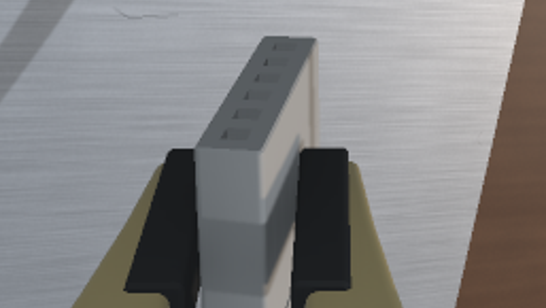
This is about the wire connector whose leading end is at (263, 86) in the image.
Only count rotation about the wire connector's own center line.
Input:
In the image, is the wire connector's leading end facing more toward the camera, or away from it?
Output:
Toward
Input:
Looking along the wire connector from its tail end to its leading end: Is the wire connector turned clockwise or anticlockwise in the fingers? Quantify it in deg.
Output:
Anticlockwise, 9°
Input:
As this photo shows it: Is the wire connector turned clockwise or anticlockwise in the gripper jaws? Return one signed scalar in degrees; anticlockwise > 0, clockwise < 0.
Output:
-9
